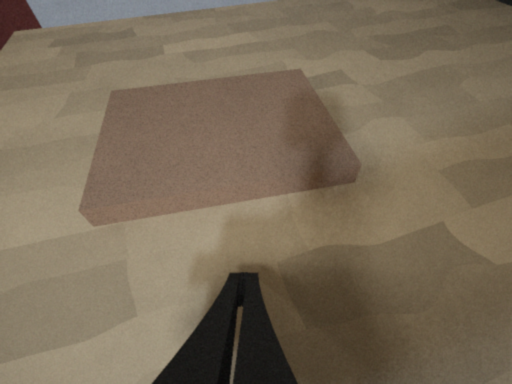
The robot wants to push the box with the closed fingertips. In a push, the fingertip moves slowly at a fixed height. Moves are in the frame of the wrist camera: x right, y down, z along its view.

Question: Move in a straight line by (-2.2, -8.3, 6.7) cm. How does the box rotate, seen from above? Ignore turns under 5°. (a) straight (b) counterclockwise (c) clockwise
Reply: a

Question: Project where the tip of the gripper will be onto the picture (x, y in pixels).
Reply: (221, 151)

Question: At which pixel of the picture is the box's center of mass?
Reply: (218, 131)
